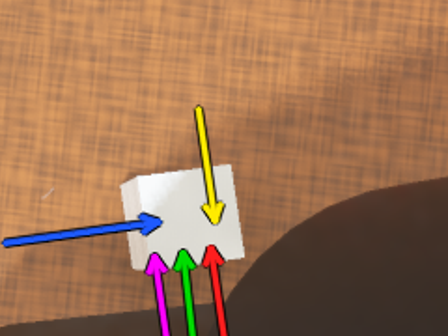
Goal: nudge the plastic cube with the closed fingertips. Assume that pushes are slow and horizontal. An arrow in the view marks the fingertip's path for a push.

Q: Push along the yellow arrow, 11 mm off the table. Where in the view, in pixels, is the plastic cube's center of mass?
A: (179, 219)

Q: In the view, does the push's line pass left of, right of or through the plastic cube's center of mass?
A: Right of it

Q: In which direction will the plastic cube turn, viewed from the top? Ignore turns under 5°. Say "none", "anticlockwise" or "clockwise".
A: clockwise
